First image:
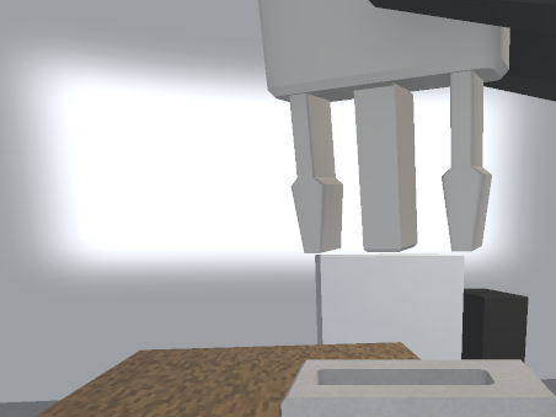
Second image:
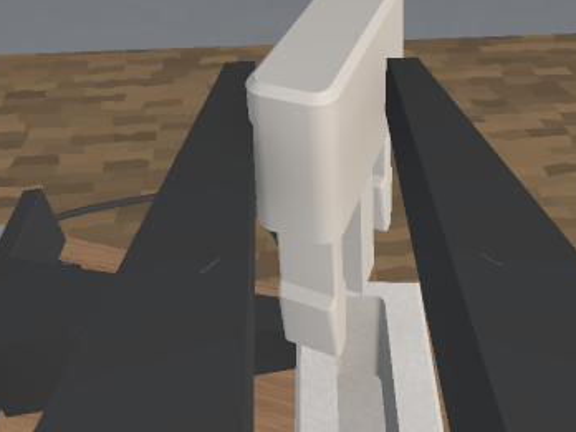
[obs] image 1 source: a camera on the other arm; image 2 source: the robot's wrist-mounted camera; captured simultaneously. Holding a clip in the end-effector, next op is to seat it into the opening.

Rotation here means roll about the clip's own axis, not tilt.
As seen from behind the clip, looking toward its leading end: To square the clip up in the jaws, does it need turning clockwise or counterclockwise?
counterclockwise
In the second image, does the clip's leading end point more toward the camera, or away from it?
away
